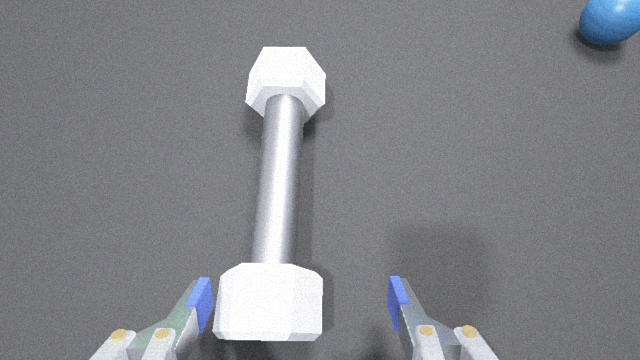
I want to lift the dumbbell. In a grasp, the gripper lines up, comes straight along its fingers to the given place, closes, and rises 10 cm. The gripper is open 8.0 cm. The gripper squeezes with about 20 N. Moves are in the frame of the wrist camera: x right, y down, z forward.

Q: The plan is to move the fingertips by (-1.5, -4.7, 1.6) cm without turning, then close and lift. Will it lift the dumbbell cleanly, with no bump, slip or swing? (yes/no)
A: no

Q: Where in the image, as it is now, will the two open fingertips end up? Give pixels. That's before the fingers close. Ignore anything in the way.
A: (192, 188) and (351, 187)

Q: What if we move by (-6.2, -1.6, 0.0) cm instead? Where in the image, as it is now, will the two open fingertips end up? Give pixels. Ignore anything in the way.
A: (74, 257) and (251, 256)

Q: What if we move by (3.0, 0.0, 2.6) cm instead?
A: (284, 275) and (433, 274)

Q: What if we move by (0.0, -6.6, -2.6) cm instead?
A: (189, 139) and (401, 138)
